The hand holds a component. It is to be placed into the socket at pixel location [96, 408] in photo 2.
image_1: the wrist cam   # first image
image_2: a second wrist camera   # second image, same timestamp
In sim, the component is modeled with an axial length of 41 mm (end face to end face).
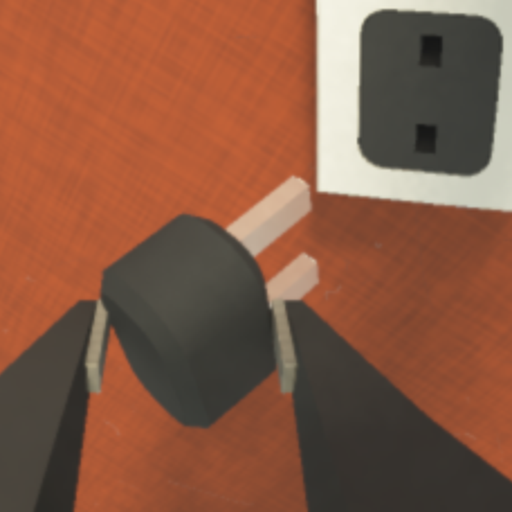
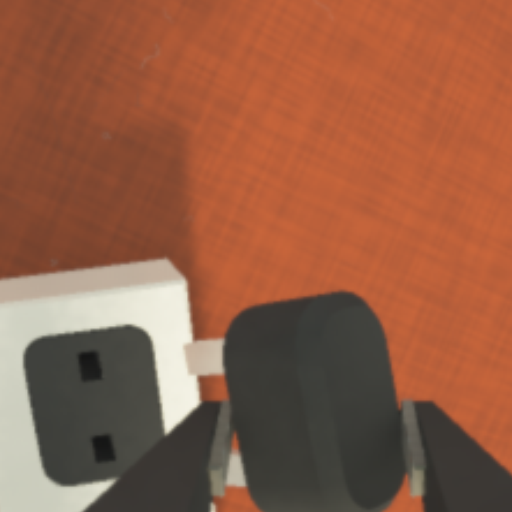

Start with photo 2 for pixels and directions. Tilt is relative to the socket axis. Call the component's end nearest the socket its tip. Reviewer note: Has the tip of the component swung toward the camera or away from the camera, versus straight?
The tip has swung 7.0° away from the camera.

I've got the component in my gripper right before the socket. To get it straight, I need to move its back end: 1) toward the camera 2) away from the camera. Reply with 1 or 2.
2

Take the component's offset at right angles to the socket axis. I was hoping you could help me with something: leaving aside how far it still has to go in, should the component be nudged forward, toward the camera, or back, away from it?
back

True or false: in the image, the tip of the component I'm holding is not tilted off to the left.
False

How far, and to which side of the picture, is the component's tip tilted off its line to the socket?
33.8° to the left

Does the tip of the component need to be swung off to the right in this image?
Yes.

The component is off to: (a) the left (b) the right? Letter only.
b

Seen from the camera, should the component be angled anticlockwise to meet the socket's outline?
Yes

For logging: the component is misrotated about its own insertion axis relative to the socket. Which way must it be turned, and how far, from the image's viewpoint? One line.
counterclockwise 2.7 degrees
